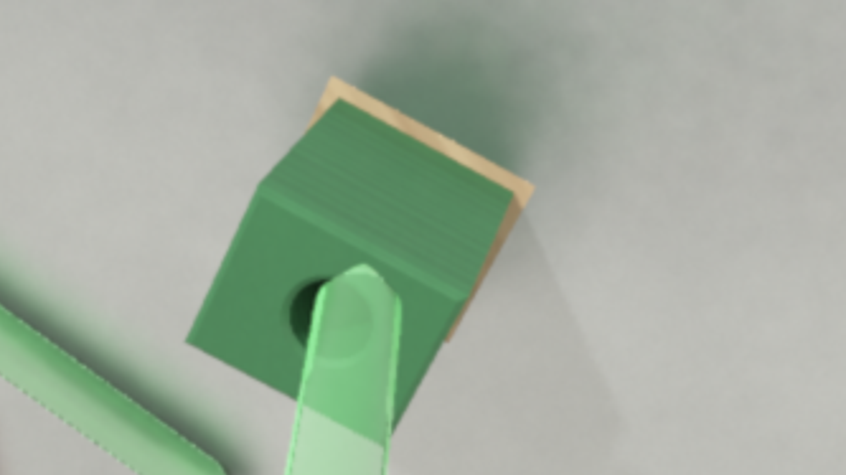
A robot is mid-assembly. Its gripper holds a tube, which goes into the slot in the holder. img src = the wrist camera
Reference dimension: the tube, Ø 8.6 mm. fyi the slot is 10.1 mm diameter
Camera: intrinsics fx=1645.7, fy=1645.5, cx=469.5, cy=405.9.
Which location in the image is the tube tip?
(363, 273)
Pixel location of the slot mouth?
(329, 322)
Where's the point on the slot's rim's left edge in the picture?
(287, 320)
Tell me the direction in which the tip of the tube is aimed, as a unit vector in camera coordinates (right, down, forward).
[0.01, -0.54, 0.84]
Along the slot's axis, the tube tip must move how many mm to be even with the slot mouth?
17 mm
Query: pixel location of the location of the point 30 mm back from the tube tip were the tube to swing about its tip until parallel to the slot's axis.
(290, 389)
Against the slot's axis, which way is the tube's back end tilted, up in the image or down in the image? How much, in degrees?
Down, 8°
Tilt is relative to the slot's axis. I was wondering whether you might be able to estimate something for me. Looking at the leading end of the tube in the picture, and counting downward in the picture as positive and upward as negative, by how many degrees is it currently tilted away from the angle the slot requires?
-8°
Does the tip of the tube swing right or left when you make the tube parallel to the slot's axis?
Right
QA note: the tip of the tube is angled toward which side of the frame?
Left
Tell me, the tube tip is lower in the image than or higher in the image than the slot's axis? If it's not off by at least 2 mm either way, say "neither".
Higher
